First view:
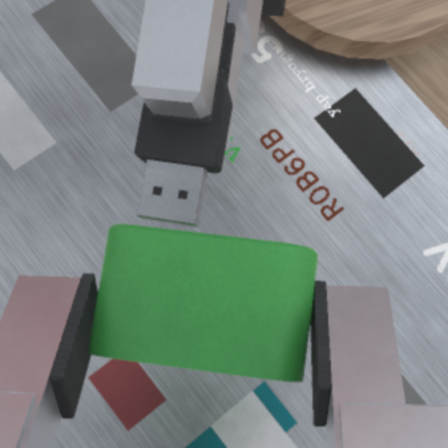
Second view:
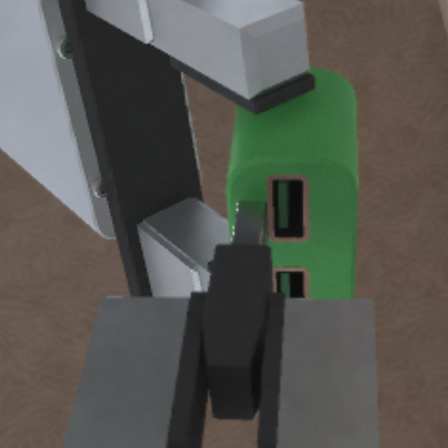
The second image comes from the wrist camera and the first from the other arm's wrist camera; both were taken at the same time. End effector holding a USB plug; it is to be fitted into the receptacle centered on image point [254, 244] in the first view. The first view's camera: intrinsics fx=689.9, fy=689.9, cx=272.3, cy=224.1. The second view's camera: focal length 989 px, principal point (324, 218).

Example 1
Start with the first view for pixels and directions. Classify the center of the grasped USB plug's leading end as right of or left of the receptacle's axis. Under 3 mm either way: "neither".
left
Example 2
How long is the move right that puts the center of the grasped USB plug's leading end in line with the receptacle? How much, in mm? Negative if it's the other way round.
18
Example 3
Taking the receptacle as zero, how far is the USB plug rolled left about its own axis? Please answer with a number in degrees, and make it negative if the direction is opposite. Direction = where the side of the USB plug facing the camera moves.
0.0
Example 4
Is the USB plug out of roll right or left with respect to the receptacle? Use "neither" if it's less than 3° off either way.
neither
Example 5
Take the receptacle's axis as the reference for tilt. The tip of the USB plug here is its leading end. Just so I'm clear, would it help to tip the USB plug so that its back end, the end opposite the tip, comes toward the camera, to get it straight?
No
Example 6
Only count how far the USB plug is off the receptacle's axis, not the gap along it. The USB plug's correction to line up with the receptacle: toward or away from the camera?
Away
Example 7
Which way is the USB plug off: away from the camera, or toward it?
toward
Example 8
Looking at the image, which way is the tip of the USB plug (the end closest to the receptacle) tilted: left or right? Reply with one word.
left
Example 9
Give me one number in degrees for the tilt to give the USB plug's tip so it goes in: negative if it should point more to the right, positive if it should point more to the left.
-1.7°
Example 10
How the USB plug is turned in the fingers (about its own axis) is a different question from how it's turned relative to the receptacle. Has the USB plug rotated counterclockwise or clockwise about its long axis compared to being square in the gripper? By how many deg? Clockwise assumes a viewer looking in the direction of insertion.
0.0°
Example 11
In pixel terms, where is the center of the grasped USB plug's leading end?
(167, 222)
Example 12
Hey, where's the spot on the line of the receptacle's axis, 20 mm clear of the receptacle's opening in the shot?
(266, 152)
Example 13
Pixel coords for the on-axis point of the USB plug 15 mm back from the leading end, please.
(180, 150)
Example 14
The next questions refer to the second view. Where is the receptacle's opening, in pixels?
(290, 296)
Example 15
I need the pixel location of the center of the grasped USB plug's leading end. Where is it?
(254, 227)
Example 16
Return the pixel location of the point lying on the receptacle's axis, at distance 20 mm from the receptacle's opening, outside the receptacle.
(286, 386)
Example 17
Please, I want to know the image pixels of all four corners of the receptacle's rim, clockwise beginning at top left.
(275, 270), (304, 271), (304, 321), (277, 320)
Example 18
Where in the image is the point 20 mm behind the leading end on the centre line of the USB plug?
(240, 321)
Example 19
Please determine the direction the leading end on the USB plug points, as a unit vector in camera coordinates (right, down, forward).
[0.04, -0.68, 0.73]
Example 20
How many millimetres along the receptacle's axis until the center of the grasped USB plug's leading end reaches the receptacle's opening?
2 mm
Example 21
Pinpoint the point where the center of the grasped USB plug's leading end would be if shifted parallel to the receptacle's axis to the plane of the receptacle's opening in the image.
(254, 219)
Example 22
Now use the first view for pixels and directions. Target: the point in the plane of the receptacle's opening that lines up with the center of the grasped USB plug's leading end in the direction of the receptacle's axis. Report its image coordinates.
(166, 231)
